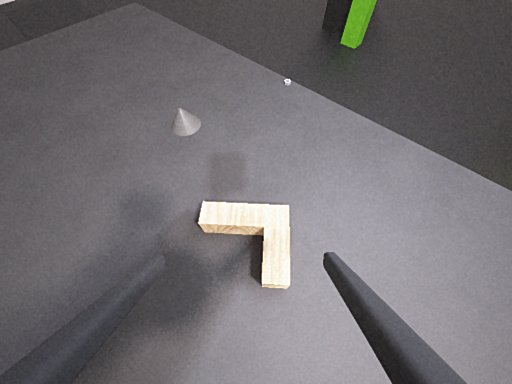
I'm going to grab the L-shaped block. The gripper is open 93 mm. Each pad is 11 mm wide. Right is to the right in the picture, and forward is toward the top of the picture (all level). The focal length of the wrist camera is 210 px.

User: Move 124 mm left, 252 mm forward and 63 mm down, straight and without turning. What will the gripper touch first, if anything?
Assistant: Nothing

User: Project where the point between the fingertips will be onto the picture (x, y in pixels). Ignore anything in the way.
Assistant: (167, 92)

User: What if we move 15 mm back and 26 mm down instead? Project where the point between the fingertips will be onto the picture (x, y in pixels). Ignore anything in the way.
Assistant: (245, 293)
